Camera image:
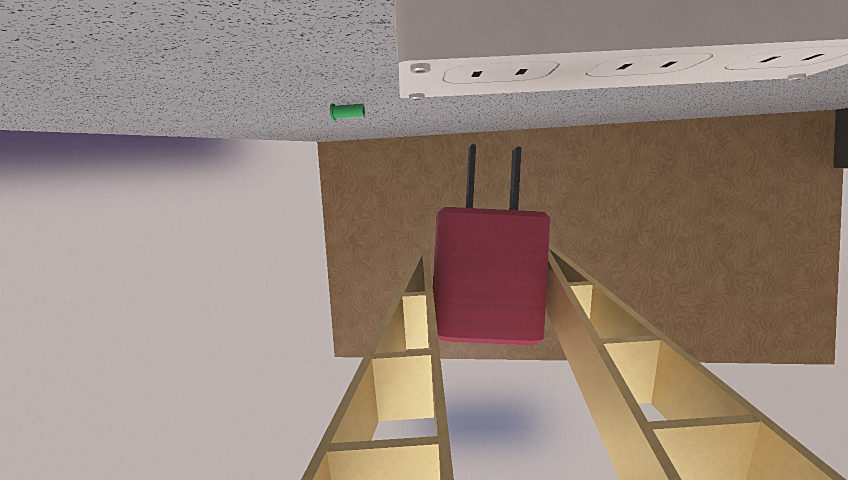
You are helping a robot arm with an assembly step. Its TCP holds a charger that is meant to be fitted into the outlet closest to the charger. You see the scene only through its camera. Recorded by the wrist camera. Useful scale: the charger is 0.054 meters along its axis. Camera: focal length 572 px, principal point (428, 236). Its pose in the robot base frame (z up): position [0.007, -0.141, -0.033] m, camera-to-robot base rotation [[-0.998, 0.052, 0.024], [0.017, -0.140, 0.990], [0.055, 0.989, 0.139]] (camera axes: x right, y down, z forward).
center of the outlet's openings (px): (499, 73)
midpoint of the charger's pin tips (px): (494, 146)
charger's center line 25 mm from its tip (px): (490, 234)
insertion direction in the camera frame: [-0.06, -1.00, -0.07]
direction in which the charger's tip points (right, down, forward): [0.05, -1.00, -0.02]
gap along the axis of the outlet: 20 mm
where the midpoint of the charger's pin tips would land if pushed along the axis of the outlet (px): (491, 73)
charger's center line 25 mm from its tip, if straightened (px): (499, 234)
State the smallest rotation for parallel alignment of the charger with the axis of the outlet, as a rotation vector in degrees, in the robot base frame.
[-3, -6, 0]
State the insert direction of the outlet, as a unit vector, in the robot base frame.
[0.00, 0.07, -1.00]
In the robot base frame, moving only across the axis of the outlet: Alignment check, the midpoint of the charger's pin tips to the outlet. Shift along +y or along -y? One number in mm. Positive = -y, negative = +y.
0
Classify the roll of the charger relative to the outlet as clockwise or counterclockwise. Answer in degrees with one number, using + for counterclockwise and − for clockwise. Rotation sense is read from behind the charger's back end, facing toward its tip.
+0.8
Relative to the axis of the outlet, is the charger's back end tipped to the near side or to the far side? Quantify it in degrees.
near side, 3.4°
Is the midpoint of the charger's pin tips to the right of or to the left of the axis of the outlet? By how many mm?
left, 2 mm
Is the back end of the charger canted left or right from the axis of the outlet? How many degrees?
left, 5.8°
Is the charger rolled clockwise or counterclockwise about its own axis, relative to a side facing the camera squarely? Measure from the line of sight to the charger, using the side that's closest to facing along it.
clockwise
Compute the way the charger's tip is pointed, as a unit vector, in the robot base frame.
[-0.10, 0.12, -0.99]
